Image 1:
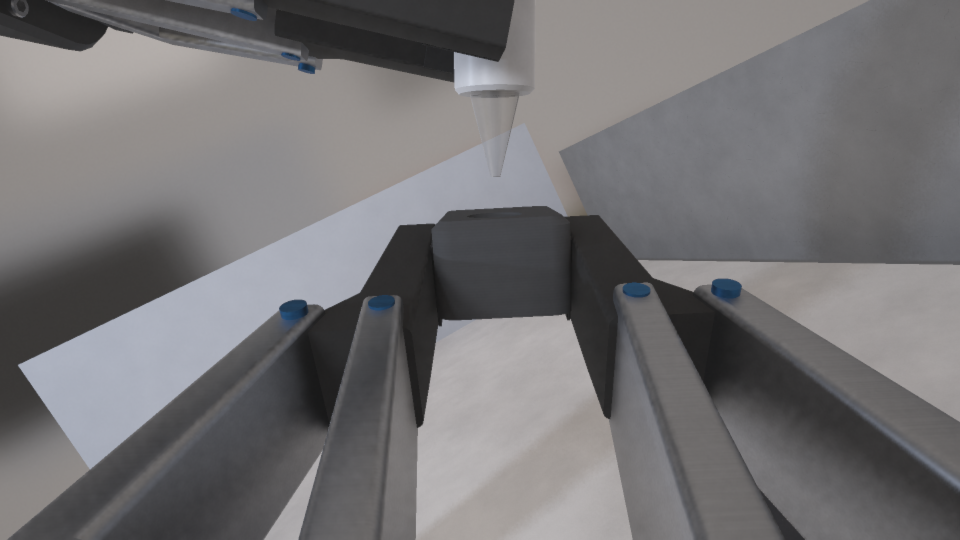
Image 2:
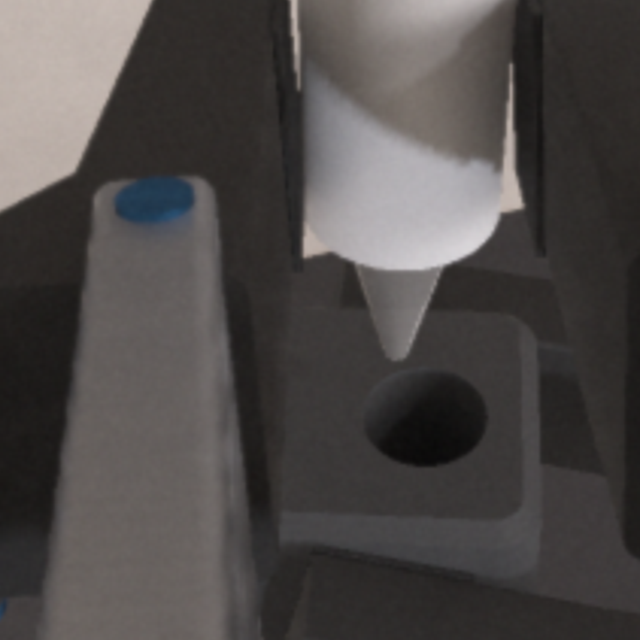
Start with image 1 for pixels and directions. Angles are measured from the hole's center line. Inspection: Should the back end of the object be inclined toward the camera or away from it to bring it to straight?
The back end should be inclined 2.1° away from the camera.

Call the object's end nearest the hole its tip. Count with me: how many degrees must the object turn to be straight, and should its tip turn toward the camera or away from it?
2.1 degrees, toward the camera.

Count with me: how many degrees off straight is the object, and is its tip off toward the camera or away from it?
2.1 degrees, away from the camera.

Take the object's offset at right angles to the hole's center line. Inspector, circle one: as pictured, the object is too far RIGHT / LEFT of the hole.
Right

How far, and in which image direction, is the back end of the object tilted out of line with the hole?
2.2° to the right

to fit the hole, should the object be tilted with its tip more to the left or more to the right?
right

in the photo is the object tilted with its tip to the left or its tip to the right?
left

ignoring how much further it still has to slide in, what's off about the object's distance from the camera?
it's too far
